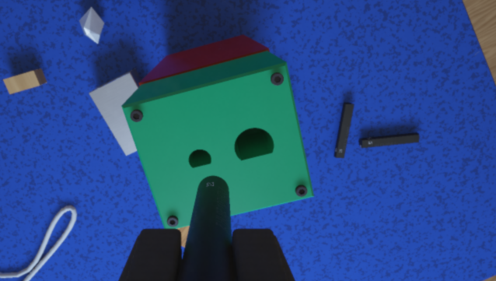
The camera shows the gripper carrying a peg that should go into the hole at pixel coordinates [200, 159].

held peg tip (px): (213, 191)
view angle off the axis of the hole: 25°
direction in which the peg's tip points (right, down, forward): [0.05, -0.07, 1.00]
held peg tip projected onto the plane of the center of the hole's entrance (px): (211, 141)
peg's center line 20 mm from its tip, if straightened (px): (214, 233)
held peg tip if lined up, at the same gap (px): (197, 215)

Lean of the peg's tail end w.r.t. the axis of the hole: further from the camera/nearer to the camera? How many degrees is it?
nearer, 11°

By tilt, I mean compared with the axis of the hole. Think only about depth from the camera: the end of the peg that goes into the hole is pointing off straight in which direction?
Away from the camera

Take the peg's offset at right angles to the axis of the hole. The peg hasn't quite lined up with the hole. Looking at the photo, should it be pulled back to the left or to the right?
It should be pulled back to the left.

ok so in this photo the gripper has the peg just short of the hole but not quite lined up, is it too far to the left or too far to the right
too far to the right

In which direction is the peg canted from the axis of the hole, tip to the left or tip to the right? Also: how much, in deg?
right, 3°

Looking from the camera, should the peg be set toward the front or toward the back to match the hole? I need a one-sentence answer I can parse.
It should be set toward the back.

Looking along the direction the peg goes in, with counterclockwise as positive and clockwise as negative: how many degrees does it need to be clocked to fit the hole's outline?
15°

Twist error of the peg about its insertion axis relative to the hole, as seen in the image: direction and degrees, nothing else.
clockwise 15°
